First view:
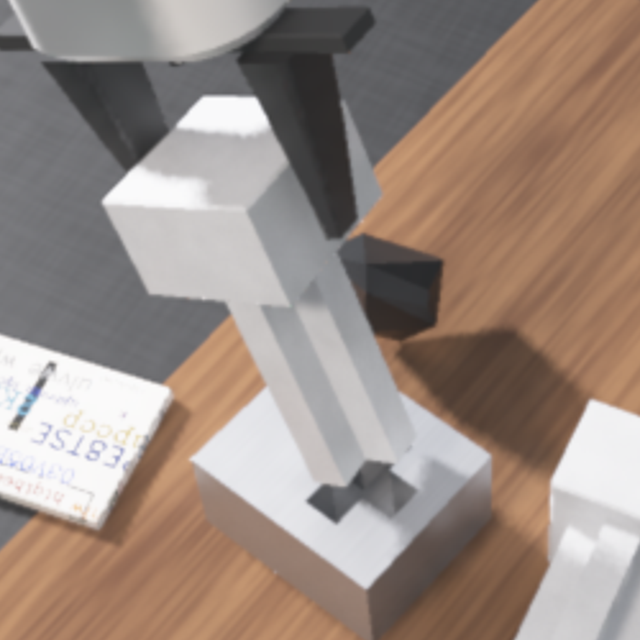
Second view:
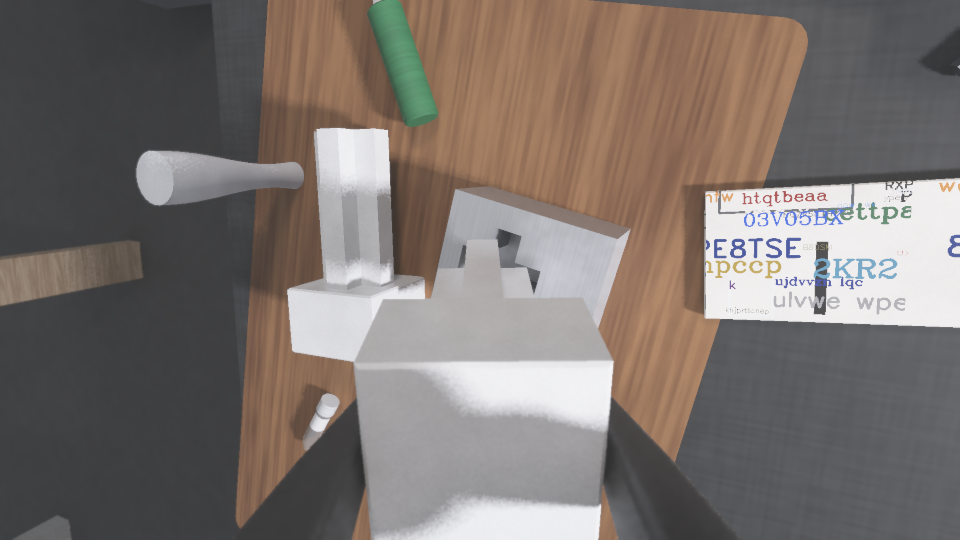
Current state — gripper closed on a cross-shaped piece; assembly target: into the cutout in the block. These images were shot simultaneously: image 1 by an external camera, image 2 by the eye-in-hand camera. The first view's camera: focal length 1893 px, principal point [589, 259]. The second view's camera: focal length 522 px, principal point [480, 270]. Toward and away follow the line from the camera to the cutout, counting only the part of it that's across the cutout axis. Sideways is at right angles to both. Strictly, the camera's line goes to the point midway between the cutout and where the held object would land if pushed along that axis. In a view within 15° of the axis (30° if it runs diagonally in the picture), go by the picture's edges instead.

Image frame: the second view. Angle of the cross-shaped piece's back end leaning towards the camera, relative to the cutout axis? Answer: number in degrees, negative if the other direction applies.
16
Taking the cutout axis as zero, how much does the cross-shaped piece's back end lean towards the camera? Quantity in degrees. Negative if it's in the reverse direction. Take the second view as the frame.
16
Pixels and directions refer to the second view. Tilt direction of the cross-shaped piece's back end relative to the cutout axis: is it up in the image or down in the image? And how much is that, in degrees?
down, 18 degrees
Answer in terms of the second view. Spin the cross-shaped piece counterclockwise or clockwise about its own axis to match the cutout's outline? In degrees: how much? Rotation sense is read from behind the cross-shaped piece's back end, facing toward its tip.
clockwise, 13 degrees
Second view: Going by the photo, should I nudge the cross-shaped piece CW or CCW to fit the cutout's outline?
Nudge it 13° CW.
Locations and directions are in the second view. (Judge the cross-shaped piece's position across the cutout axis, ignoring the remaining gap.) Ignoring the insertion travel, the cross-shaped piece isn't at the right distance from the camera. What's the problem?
It's too far from the camera.
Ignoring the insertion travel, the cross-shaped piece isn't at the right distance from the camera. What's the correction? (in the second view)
Bring it closer to the camera.
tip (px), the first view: [360, 443]
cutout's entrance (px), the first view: [360, 472]
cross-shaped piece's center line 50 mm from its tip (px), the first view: [307, 330]
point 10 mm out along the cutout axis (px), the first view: [358, 457]
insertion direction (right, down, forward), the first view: [-0.04, 0.60, 0.80]
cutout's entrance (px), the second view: [497, 271]
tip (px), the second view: [482, 281]
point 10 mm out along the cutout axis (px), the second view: [489, 275]
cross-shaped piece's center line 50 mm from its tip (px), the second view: [483, 331]
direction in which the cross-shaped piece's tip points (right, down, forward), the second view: [0.00, -0.33, 0.94]
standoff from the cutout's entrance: 17 mm
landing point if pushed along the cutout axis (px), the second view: [496, 274]
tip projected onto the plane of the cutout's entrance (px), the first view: [362, 469]
